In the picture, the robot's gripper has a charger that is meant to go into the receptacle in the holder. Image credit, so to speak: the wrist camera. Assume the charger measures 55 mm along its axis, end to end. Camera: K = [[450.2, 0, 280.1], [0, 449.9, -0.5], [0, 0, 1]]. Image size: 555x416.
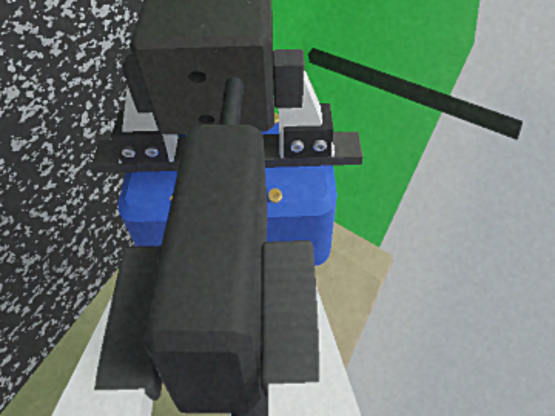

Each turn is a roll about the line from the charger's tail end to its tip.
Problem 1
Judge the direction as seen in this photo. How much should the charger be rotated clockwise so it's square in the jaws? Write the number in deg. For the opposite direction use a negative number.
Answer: 0
